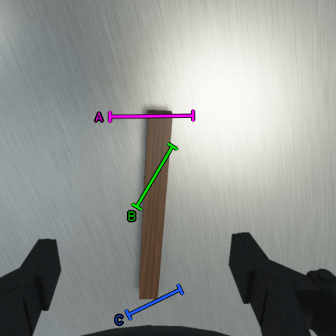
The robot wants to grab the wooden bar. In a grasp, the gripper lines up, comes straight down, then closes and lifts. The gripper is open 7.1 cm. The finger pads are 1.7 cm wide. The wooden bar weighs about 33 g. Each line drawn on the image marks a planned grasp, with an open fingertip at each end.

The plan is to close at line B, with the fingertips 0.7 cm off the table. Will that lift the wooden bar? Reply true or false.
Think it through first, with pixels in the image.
Open fingertips: [136, 206] and [172, 146]
Way in: a finger hits the wooden bar at [170, 146].
Answer: false
